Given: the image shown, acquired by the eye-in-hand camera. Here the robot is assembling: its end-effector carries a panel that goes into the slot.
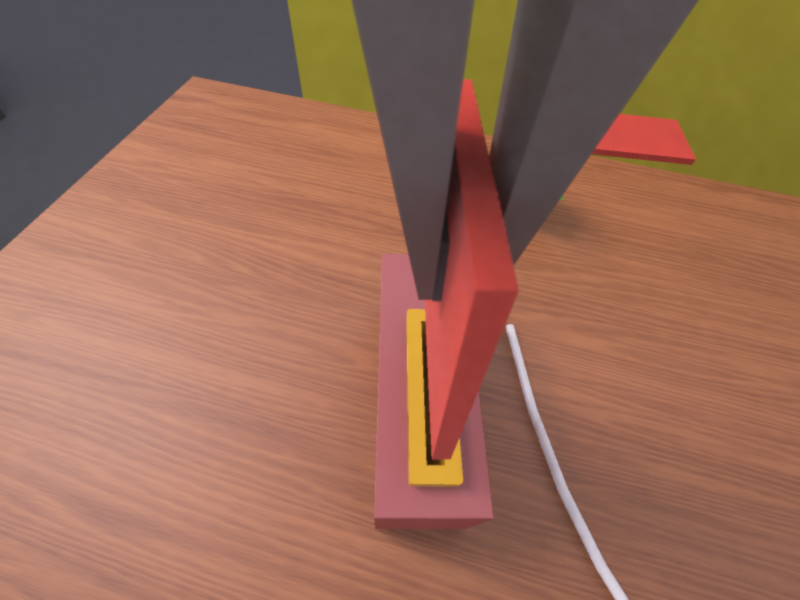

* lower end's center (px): [436, 373]
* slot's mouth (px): [431, 385]
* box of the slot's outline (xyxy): [421, 320, 445, 465]
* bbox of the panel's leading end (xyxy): [424, 305, 450, 459]
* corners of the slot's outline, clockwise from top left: [421, 320], [436, 321], [445, 465], [426, 465]
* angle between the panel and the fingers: 0.5°
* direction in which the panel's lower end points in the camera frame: [0.00, 0.59, 0.81]
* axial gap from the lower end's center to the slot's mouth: 18.6 mm
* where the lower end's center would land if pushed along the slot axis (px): [430, 391]
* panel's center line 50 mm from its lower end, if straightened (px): [460, 295]
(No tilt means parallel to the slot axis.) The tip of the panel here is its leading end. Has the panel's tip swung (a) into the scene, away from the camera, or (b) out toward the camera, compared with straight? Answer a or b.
b
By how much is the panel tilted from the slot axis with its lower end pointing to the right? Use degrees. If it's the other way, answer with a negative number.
3.3
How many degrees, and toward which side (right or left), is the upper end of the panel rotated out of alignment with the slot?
3.3° to the left
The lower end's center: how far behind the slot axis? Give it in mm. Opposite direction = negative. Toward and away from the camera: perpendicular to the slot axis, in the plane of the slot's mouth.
-2.6
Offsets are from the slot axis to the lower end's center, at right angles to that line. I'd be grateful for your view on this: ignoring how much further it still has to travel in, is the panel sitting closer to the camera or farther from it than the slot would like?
closer
